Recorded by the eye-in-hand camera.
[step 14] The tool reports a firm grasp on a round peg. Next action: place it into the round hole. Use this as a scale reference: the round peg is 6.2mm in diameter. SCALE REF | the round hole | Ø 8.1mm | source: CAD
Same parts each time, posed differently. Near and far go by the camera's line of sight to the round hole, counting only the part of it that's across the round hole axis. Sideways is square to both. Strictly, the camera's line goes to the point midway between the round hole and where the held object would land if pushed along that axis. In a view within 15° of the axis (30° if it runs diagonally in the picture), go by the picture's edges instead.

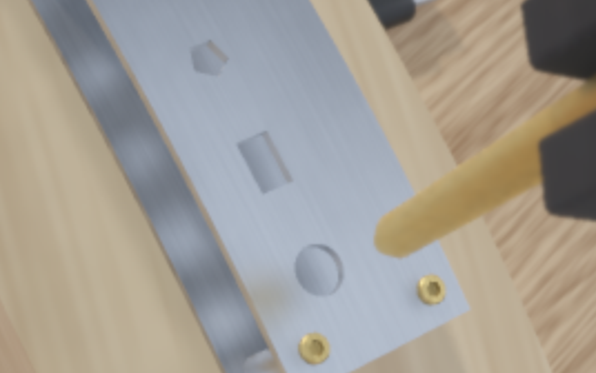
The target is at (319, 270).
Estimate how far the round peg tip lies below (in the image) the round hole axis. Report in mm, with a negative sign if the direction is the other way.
+0.9
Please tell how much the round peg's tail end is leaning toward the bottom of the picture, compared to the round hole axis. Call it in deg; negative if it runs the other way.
-2
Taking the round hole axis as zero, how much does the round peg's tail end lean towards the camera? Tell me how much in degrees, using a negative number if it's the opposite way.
-1
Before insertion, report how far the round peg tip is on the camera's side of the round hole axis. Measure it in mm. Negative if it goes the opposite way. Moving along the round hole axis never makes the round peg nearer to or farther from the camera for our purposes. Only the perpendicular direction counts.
-1.7
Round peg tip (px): (384, 242)
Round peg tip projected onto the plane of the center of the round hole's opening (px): (331, 270)

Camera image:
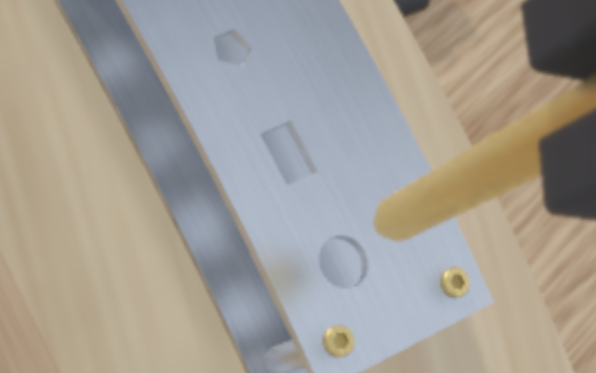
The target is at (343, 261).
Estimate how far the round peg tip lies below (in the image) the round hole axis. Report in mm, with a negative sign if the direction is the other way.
-2.0
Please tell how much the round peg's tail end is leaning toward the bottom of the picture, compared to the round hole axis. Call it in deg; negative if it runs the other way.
0
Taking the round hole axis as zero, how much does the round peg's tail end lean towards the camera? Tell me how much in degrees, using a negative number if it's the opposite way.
0
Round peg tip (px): (384, 224)
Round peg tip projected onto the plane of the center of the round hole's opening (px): (337, 249)

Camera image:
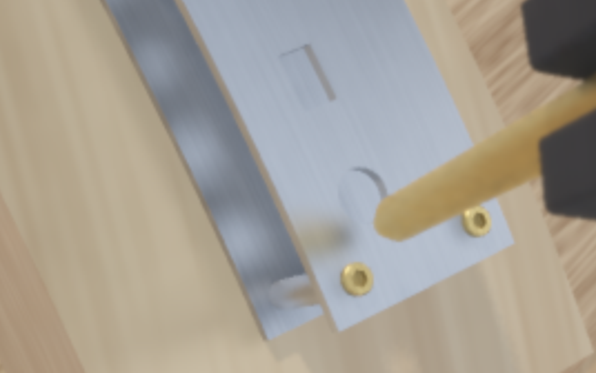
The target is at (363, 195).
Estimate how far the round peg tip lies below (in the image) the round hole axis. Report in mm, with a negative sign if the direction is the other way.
+4.8
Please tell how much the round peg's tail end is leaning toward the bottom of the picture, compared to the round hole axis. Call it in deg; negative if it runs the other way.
-5
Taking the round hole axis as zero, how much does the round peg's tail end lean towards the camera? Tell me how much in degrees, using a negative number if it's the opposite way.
+1
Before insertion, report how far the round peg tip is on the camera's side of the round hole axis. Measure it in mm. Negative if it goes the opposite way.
+1.8
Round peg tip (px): (384, 224)
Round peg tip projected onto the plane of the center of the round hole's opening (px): (364, 231)

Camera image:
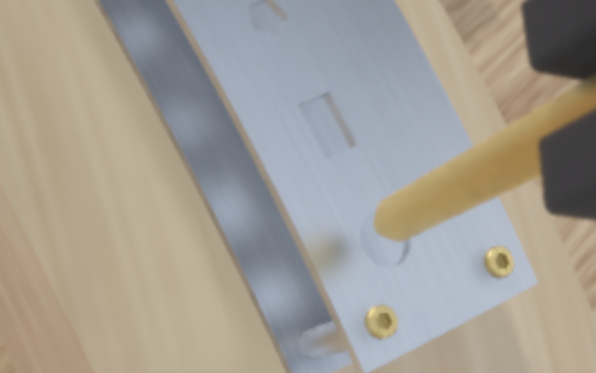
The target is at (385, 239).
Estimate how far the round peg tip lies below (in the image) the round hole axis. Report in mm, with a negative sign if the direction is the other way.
-1.8
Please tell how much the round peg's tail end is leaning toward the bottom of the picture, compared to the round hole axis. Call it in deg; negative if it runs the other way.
0
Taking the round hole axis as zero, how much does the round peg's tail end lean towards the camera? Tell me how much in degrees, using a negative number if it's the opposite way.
0
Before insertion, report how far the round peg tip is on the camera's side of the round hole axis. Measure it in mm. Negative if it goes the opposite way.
+3.4
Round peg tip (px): (384, 224)
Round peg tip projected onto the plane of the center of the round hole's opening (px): (361, 237)

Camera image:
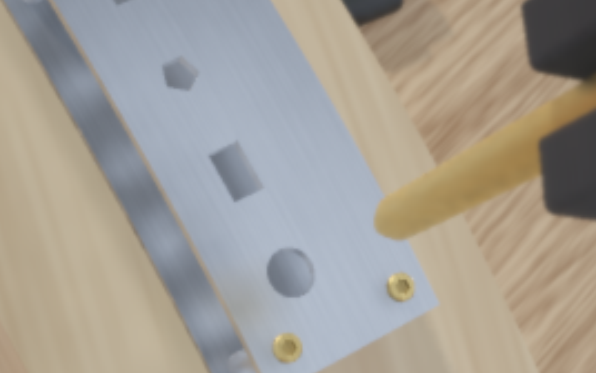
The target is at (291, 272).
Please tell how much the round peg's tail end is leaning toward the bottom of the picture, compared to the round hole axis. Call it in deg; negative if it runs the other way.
+1
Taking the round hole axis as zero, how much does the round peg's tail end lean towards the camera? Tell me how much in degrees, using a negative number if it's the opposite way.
-2
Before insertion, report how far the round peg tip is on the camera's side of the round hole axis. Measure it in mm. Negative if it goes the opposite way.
-4.6
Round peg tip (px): (384, 224)
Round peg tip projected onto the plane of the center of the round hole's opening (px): (316, 263)

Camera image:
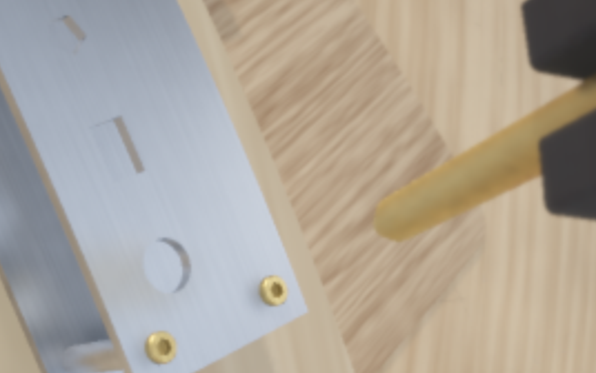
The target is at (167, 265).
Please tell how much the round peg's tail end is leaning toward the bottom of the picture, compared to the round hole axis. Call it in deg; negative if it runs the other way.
-7
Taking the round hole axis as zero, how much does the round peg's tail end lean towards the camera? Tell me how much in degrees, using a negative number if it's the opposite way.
+17
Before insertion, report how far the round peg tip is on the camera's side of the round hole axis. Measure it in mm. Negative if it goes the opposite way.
-19.4
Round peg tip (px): (384, 224)
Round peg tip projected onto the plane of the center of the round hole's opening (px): (271, 252)

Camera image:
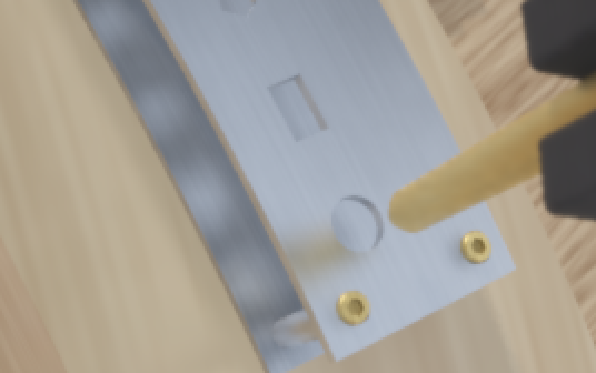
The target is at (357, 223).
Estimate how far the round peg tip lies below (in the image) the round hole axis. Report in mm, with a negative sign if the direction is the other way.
+1.8
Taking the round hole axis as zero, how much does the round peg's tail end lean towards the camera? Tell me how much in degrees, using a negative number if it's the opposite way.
+3
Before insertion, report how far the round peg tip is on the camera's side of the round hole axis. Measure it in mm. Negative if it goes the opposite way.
-3.4
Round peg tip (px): (399, 215)
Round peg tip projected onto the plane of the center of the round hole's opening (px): (382, 225)

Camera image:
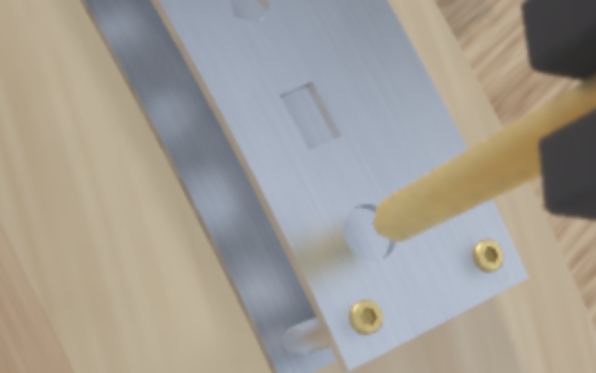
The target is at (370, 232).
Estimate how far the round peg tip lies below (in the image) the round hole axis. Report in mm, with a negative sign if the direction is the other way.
0.0
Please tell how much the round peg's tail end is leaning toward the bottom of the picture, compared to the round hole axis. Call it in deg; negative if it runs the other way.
0
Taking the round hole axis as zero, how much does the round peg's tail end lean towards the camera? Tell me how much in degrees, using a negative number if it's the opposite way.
0
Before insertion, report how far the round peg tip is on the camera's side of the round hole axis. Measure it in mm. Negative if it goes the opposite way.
0.0
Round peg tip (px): (384, 224)
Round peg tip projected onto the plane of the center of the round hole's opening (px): (370, 232)
